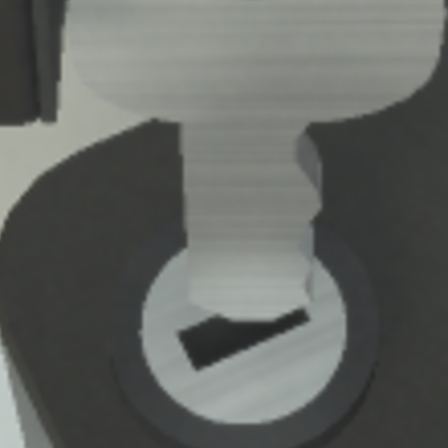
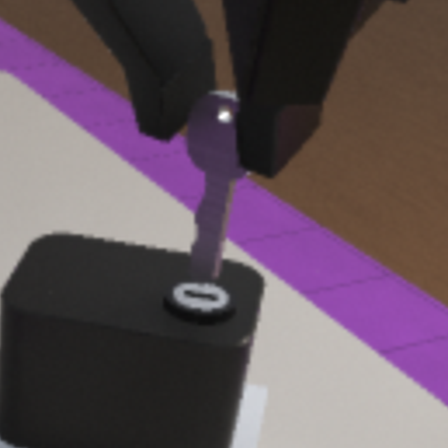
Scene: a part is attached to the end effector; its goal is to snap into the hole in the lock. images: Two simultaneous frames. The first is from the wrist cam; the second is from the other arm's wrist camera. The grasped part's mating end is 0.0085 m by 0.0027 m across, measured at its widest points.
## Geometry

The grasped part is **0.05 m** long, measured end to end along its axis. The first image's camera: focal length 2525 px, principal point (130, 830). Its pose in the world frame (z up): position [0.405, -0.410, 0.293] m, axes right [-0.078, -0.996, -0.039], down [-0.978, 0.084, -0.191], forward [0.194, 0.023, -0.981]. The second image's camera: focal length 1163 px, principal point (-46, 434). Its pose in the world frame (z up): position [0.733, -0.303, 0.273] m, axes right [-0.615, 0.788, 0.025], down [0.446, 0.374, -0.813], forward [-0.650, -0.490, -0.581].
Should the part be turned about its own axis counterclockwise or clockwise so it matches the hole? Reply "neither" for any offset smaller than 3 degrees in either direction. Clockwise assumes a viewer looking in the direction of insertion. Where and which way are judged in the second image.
counterclockwise
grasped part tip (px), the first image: (252, 301)
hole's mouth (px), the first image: (243, 327)
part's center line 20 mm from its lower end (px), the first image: (253, 173)
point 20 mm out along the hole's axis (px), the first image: (245, 203)
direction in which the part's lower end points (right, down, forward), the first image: [0.04, 0.19, 0.98]
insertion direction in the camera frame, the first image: [0.04, 0.19, 0.98]
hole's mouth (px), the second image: (200, 295)
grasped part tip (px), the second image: (200, 282)
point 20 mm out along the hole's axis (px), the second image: (212, 226)
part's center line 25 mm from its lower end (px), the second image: (215, 194)
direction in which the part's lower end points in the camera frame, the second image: [-0.03, 0.81, 0.58]
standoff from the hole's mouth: 4 mm
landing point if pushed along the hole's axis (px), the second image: (198, 295)
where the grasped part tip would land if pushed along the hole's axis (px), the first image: (252, 323)

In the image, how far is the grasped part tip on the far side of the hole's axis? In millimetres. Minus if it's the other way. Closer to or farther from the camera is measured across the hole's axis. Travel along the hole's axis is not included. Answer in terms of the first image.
0
